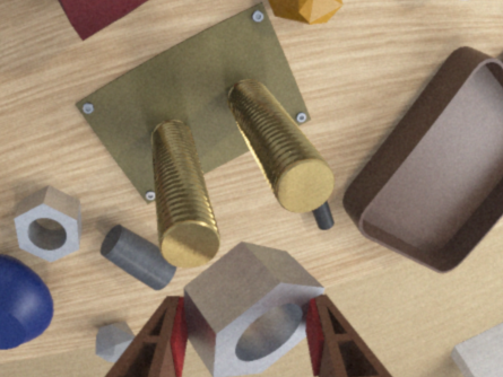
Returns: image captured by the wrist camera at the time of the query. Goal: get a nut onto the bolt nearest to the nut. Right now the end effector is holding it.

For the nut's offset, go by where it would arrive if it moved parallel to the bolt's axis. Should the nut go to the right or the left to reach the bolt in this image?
The left
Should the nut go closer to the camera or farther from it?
Closer
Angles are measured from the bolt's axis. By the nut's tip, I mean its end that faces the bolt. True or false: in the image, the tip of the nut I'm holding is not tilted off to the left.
False
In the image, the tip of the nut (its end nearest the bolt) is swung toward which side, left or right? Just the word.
left
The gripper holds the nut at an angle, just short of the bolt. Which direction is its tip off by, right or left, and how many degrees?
Left, 19 degrees
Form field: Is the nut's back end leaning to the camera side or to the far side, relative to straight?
The back end leans 4° to the far side.
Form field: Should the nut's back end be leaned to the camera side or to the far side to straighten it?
The back end should be leaned 4° to the camera side.
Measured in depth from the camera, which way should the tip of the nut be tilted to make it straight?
Away from the camera
